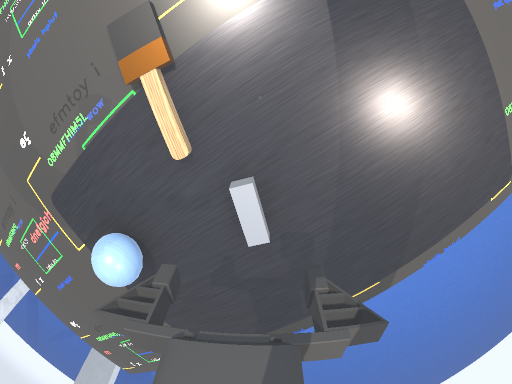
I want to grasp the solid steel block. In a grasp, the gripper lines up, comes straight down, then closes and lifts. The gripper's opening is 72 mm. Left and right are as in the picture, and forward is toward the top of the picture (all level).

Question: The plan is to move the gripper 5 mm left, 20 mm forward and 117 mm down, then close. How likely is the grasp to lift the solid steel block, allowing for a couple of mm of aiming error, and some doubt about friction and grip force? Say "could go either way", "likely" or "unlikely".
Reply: could go either way

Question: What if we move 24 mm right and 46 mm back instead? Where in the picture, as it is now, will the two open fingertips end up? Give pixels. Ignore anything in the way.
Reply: [225, 325] and [329, 323]

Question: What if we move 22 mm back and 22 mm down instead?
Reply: [193, 277] and [295, 280]

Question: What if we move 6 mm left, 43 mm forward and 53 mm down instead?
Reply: [185, 176] and [289, 176]

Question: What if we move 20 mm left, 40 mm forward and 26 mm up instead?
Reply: [109, 240] and [274, 248]

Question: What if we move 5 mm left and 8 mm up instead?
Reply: [168, 282] and [297, 287]

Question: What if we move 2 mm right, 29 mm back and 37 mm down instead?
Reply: [201, 272] and [295, 274]

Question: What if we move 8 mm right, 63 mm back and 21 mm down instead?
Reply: [210, 316] and [300, 317]

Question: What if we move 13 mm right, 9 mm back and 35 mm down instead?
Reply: [212, 253] and [313, 254]
